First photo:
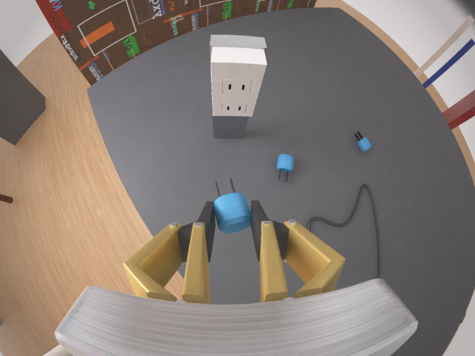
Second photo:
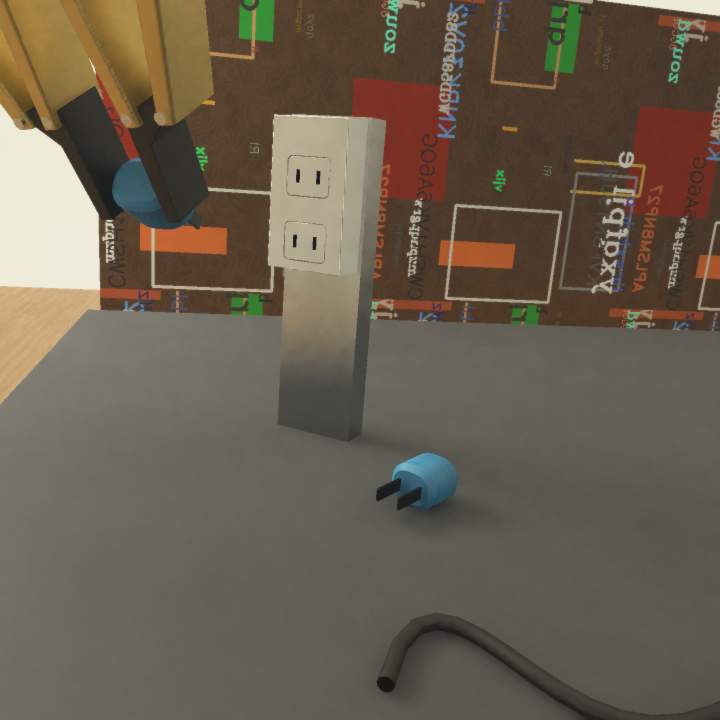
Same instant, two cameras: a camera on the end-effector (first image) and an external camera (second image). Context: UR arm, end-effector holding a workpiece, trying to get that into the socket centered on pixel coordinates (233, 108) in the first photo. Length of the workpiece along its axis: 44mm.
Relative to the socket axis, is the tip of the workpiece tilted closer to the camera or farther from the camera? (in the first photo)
Farther
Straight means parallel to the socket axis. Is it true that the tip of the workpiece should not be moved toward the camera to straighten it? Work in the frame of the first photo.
No
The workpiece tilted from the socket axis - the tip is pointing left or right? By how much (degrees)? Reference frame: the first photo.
Left, 13°
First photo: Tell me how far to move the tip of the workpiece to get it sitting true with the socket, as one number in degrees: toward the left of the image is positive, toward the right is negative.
-13°
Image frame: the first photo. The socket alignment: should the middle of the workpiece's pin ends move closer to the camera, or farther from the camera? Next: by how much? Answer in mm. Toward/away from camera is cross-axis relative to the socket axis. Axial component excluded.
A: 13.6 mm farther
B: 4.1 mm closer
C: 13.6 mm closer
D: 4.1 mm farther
A
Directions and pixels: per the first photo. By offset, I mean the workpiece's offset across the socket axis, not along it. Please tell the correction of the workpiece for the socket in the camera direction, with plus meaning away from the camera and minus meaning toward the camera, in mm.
+13.6 mm
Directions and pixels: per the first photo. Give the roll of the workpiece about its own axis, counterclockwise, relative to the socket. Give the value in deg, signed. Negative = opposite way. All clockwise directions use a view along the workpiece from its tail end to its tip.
4
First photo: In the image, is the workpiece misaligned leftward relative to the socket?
Yes
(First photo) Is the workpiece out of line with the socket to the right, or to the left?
left
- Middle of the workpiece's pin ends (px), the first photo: [223, 181]
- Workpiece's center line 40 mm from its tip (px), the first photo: [235, 222]
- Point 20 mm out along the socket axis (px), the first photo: [234, 123]
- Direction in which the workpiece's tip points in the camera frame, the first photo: [-0.26, -0.76, 0.60]
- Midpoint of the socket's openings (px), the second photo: [304, 242]
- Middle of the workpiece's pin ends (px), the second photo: [186, 222]
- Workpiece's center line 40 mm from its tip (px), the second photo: [145, 185]
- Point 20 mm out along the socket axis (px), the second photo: [285, 244]
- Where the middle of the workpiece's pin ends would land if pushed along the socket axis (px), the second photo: [287, 216]
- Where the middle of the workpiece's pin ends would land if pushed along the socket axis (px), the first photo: [223, 100]
